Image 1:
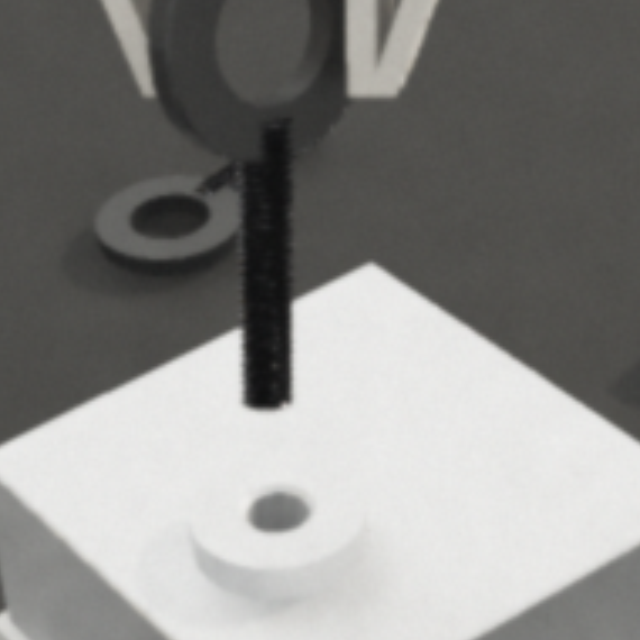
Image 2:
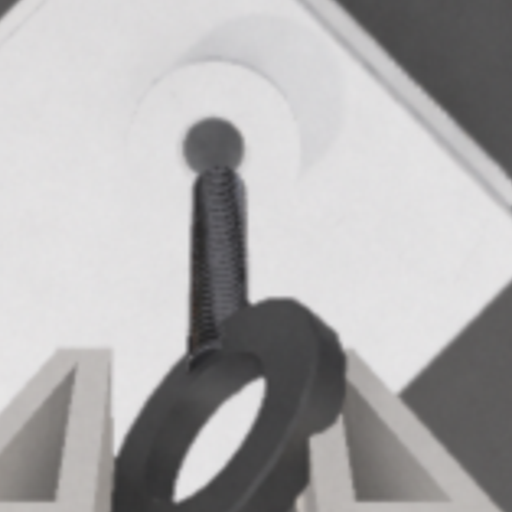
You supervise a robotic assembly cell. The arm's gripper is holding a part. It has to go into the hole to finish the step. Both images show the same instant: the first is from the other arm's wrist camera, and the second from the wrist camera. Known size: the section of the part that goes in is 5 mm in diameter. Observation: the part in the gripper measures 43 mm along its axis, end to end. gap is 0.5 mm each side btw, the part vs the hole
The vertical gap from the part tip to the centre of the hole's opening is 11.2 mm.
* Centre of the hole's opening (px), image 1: (277, 508)
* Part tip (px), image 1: (267, 403)
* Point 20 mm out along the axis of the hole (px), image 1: (263, 331)
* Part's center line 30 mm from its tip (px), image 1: (264, 61)
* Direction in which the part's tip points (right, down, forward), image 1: [0.04, 0.89, 0.45]
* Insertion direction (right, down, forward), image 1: [0.12, 0.71, 0.69]
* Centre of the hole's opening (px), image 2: (213, 149)
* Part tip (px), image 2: (218, 189)
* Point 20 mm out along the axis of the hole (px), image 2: (214, 197)
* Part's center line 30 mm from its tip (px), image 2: (219, 414)
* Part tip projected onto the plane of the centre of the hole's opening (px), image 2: (218, 162)
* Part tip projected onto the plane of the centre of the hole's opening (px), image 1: (274, 499)
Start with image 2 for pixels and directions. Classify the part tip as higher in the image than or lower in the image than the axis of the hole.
Lower
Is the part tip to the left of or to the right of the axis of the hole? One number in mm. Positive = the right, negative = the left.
0.4
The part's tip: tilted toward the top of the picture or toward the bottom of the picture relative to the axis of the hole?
Up
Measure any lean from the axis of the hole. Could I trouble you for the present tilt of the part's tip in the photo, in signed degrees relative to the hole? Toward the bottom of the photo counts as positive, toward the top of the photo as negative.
-18°
